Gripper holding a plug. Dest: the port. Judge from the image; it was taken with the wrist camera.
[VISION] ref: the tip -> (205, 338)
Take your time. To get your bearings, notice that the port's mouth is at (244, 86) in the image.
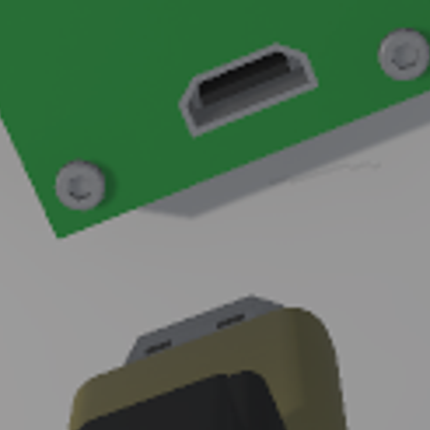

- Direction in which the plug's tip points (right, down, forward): [0.01, -0.41, 0.91]
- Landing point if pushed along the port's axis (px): (196, 99)
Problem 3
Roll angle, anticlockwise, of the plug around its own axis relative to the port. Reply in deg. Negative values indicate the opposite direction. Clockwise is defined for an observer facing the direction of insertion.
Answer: -1
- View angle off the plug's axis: 22°
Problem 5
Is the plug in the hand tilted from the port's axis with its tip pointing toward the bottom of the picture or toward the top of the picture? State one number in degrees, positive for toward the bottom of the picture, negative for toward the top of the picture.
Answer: -1
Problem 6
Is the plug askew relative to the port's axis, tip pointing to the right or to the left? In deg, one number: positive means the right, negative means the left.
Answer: +1
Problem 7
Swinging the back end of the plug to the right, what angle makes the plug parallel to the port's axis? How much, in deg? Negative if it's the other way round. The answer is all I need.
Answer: +1
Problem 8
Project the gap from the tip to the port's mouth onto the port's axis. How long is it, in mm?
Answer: Can't tell exactly when looking along the axis: about 62 to 85 mm. A look from the side would settle it.
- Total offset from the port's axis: 6.0 mm
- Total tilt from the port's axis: 1°
